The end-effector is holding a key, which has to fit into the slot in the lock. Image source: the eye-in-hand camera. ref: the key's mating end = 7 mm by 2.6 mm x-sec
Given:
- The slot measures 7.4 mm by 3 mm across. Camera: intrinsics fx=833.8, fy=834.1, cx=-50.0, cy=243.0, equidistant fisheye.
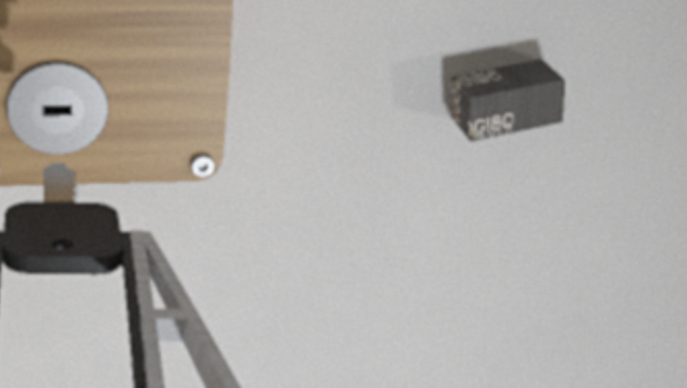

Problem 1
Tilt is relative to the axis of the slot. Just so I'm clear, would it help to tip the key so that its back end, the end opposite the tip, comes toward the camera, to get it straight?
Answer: No

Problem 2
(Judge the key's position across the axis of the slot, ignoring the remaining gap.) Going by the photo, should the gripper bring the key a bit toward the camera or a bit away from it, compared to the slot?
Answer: A bit toward the camera, 1.3 mm.

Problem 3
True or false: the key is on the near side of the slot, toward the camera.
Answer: False

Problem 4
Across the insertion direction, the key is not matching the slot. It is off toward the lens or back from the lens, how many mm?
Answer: Back from the lens, 1.3 mm.
